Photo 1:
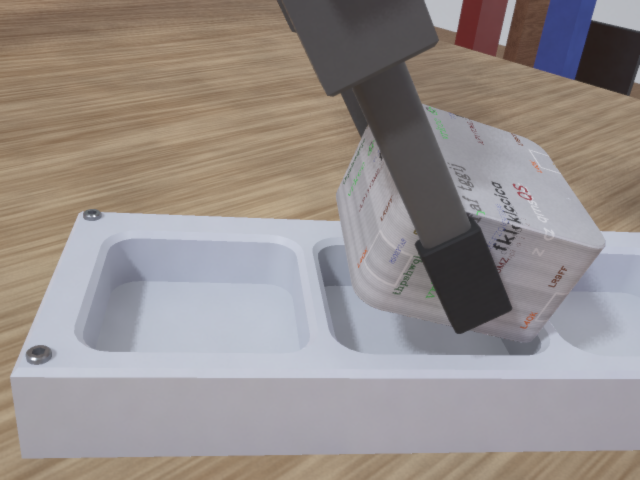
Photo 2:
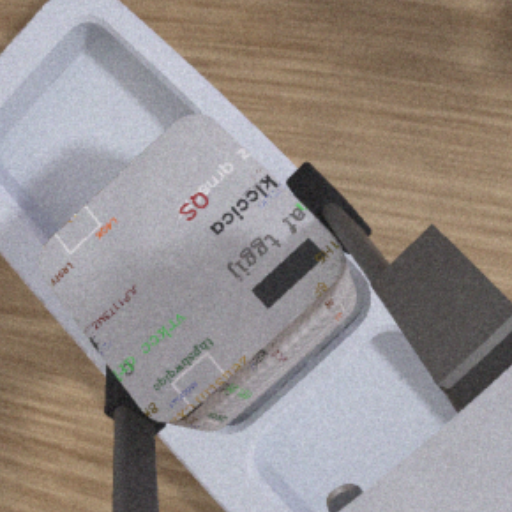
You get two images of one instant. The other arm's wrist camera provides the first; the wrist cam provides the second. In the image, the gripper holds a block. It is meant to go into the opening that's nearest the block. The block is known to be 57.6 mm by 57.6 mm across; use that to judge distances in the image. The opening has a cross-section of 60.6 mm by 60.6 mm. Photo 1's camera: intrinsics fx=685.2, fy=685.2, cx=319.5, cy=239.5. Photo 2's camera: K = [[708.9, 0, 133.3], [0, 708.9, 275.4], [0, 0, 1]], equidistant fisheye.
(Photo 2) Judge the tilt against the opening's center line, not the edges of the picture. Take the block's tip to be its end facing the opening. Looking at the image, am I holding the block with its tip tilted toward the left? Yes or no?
No
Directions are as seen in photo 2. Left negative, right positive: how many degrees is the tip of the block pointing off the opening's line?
4°
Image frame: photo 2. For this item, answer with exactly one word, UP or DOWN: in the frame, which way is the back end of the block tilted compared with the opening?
UP
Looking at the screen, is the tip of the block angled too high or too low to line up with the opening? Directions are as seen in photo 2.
Too low
